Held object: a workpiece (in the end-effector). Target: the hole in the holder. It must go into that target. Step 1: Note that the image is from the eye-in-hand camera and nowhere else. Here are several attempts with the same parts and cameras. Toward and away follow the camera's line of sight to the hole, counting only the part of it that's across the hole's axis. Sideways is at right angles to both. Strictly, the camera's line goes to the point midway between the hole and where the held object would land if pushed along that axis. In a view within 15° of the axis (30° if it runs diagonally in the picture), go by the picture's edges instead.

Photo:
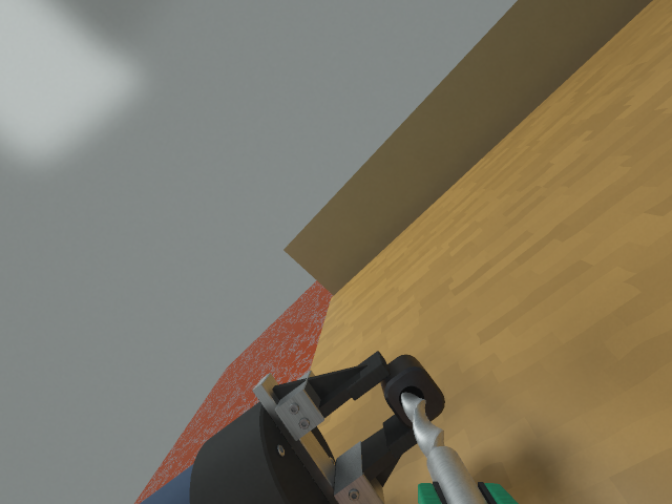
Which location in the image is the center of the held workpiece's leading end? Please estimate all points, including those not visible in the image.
[411, 399]
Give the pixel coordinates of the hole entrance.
[411, 398]
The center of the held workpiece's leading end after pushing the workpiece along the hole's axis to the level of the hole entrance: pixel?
[411, 398]
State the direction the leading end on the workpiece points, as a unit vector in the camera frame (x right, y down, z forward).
[0.04, 0.06, 1.00]

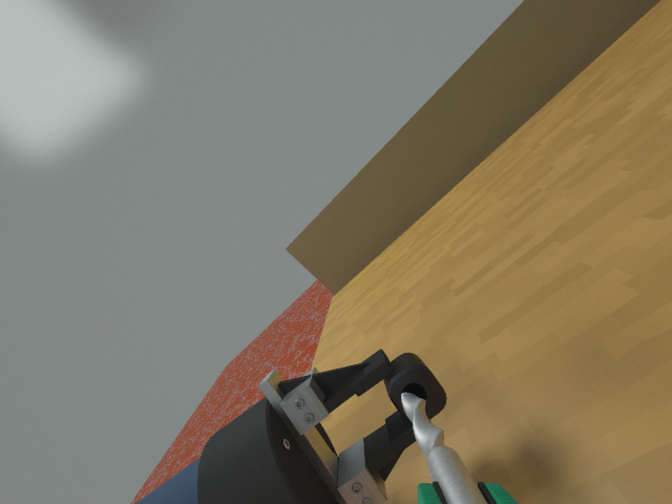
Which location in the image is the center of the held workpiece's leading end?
[411, 399]
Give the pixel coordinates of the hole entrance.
[414, 395]
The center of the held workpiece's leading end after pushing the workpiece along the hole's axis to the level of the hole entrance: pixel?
[410, 395]
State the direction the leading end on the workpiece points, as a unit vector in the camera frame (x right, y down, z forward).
[0.04, 0.06, 1.00]

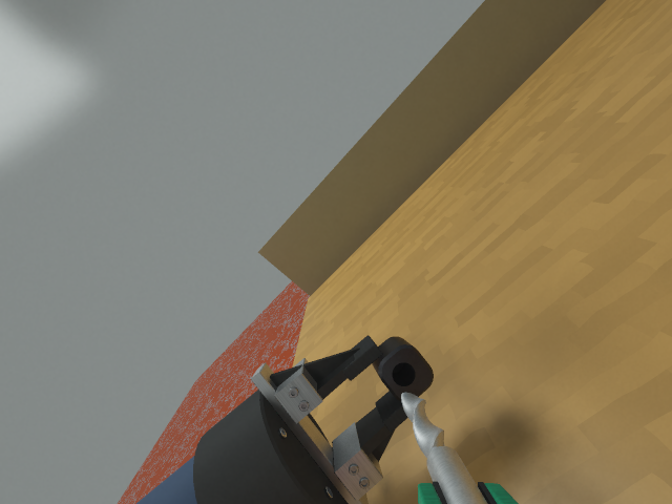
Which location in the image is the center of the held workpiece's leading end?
[411, 399]
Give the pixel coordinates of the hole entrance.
[403, 374]
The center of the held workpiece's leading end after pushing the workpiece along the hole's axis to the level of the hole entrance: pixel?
[405, 390]
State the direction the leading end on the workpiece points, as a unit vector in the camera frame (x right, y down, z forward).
[0.04, 0.06, 1.00]

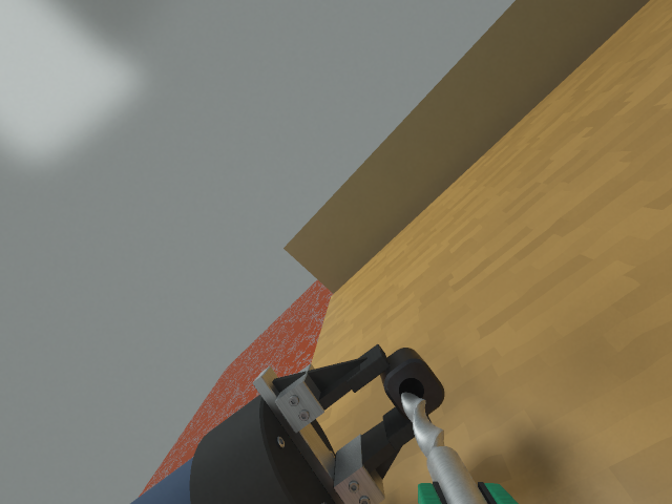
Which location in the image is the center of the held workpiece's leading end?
[411, 399]
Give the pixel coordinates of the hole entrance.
[411, 390]
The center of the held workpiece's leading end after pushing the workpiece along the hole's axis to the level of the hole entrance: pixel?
[411, 398]
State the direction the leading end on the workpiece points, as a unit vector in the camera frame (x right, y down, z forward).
[0.04, 0.06, 1.00]

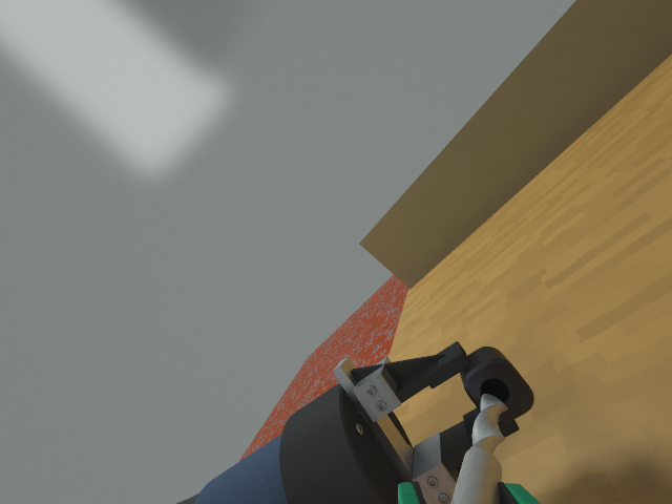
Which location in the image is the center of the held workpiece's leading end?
[494, 402]
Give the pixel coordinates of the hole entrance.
[494, 391]
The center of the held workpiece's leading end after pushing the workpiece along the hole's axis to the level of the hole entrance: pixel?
[493, 401]
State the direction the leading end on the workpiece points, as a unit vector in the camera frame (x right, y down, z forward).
[0.51, 0.02, 0.86]

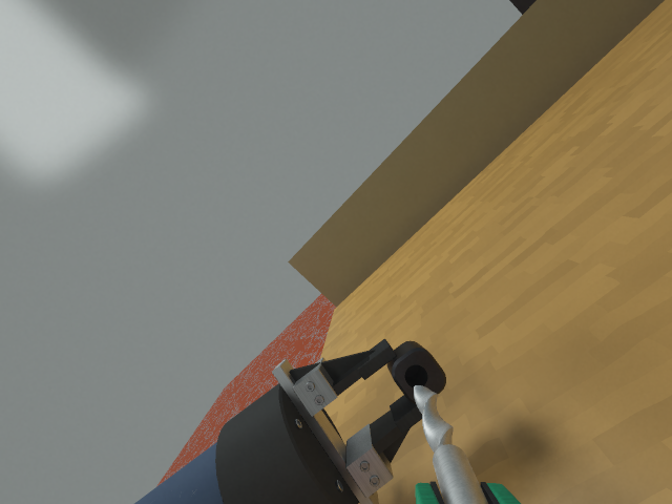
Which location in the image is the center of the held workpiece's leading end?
[424, 392]
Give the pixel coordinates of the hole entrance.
[416, 376]
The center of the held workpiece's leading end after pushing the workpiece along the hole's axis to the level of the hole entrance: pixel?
[416, 381]
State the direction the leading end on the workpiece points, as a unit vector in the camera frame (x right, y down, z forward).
[0.12, 0.01, 0.99]

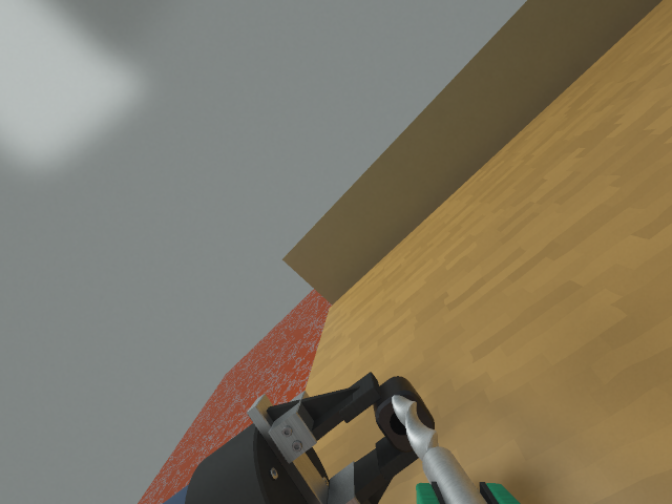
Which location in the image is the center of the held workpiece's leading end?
[402, 401]
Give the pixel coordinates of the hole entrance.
[402, 422]
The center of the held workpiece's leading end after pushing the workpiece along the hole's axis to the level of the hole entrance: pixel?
[400, 398]
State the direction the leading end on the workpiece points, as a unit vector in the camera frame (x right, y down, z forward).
[-0.02, 0.08, 1.00]
